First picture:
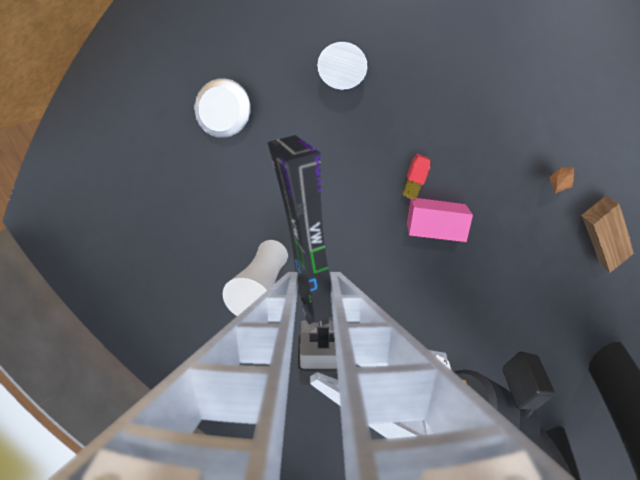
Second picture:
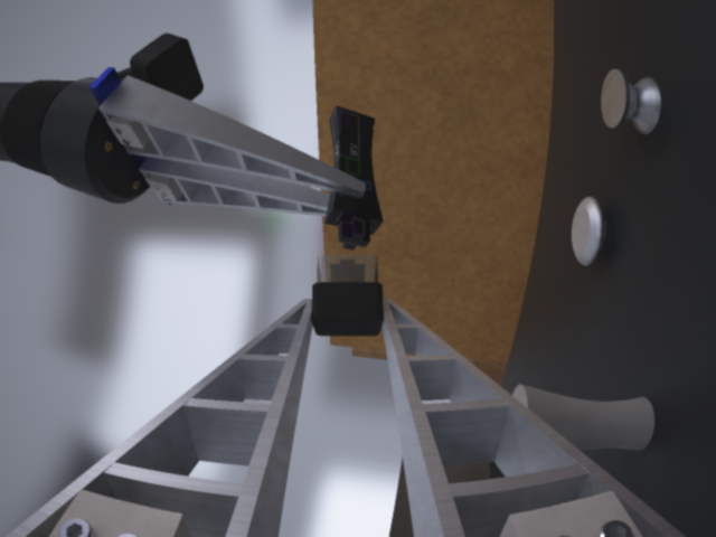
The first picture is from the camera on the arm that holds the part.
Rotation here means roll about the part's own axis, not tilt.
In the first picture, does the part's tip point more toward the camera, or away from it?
Away
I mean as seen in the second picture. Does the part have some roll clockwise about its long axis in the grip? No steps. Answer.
Yes
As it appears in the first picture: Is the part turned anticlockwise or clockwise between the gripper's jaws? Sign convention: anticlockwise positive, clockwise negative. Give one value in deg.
23
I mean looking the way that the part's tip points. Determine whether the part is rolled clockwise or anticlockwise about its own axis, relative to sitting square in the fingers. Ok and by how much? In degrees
23 degrees anticlockwise
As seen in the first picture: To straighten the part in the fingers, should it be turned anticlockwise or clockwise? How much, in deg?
23 degrees clockwise
